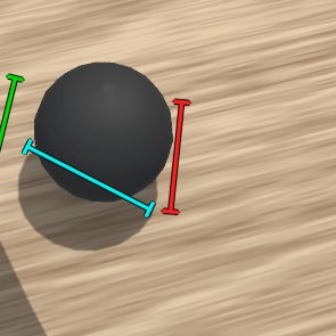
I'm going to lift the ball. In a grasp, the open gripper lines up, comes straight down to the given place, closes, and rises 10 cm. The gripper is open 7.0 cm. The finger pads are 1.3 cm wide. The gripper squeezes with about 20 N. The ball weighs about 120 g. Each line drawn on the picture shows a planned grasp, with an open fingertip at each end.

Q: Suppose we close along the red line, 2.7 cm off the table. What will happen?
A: A finger catches its edge, and pushes it aside.
